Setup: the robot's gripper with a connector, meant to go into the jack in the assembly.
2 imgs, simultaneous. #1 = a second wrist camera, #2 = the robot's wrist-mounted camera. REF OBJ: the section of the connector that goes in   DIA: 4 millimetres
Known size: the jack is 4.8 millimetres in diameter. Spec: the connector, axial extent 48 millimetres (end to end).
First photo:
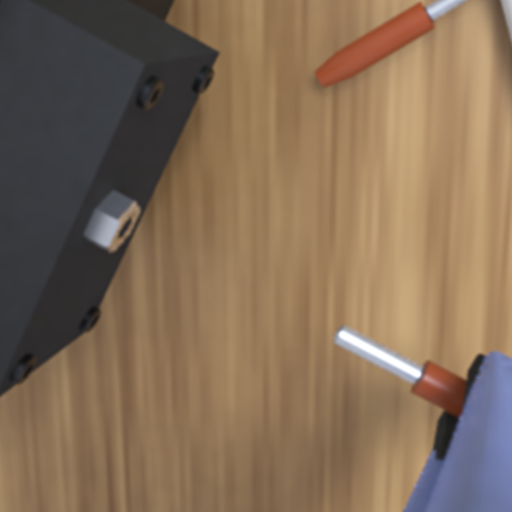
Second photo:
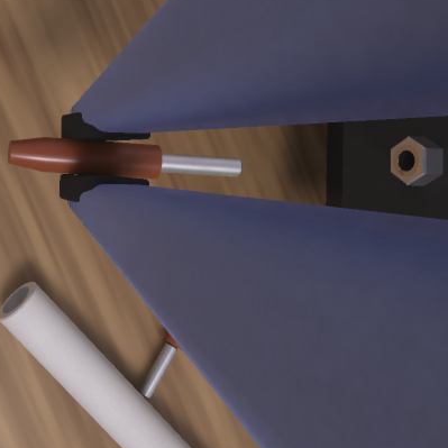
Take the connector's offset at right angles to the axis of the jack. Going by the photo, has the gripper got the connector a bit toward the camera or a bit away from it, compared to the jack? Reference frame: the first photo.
A bit toward the camera, 4.0 mm.
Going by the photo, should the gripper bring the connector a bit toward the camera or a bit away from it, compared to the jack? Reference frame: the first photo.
A bit away from the camera, 4.0 mm.
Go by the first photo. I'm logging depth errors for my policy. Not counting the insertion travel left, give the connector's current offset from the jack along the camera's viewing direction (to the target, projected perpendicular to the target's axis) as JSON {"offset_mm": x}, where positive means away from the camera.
{"offset_mm": -4.0}
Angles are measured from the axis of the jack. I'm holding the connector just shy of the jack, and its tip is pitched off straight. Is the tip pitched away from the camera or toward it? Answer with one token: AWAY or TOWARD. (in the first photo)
TOWARD
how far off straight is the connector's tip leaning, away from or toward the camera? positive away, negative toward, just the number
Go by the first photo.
-5°
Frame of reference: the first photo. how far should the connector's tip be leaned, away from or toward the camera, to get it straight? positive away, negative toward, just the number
+5°
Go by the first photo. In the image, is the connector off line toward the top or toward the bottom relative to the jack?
Toward the top
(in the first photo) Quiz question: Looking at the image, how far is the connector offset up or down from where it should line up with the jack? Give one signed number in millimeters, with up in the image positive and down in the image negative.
+1.0 mm
